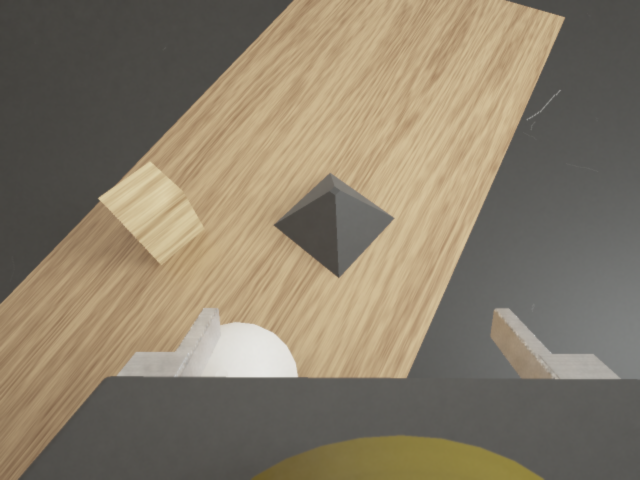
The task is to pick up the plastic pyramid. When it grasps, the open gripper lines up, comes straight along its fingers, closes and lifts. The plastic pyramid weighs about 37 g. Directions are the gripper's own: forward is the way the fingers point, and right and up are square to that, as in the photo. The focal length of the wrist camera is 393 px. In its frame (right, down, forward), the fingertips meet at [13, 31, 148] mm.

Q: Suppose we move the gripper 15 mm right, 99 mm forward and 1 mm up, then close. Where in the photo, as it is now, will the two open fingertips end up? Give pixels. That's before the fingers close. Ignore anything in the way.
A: [286, 240] and [453, 239]

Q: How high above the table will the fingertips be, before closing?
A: 9 mm

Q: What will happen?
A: It slips out of the fingers as they lift.

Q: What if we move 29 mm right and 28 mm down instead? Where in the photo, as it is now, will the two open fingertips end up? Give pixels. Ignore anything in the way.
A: [298, 383] and [557, 385]

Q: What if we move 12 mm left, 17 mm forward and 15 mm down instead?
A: [205, 333] and [442, 334]

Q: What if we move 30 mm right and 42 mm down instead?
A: [302, 413] and [554, 415]

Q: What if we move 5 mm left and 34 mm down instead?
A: [214, 396] and [467, 397]

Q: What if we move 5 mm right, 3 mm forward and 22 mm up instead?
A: [231, 264] and [509, 264]

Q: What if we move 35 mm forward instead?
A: [240, 284] and [461, 284]

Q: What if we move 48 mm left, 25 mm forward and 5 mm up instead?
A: [125, 281] and [357, 282]
